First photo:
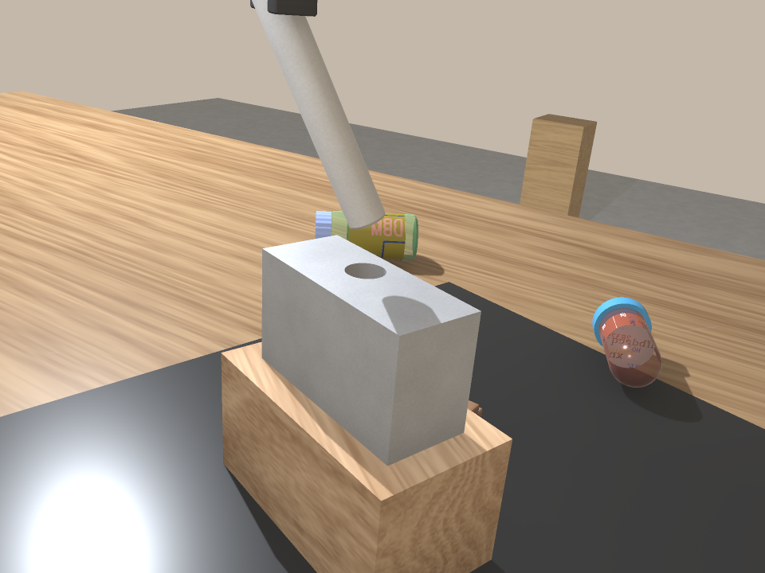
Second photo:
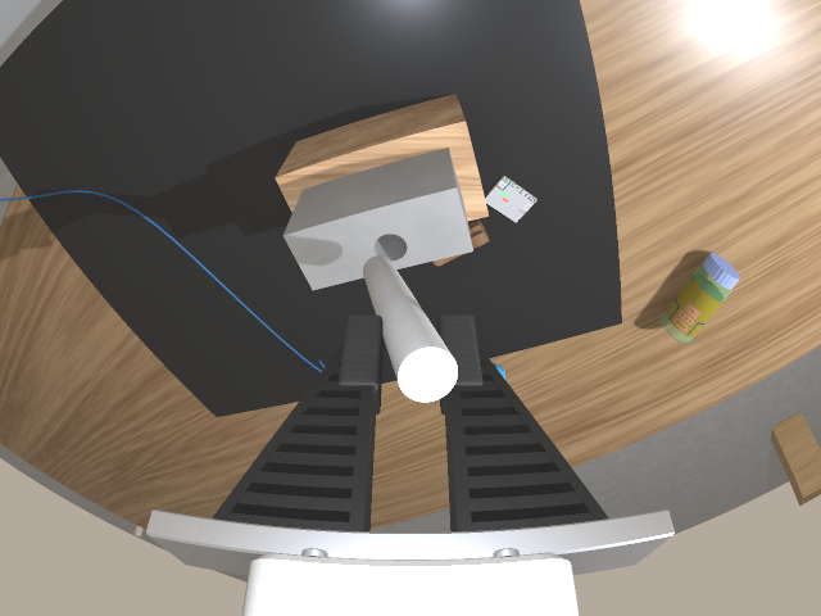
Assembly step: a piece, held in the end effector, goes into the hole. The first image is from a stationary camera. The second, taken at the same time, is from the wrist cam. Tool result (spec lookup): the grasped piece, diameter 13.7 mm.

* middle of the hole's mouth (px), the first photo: (365, 270)
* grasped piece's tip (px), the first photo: (368, 221)
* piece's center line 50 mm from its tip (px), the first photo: (311, 85)
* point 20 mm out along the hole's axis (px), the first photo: (369, 219)
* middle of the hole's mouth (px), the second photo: (390, 247)
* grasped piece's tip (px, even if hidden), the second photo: (378, 270)
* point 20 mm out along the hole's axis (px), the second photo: (389, 273)
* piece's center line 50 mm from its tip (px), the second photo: (394, 303)
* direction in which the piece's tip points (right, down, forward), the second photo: [-0.17, -0.30, 0.94]
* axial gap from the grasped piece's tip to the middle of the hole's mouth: 20.8 mm
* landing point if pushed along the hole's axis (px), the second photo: (380, 244)
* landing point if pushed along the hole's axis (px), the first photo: (364, 275)

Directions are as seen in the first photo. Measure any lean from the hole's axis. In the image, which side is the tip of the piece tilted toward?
Right

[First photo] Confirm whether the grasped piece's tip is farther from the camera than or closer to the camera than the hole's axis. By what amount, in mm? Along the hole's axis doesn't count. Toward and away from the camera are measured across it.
closer, 5.0 mm

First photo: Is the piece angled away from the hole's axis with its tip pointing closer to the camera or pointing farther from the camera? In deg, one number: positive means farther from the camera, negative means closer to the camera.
-0.9

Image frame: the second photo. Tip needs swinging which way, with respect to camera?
Toward the camera.

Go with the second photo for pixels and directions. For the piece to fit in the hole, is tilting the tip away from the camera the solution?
No
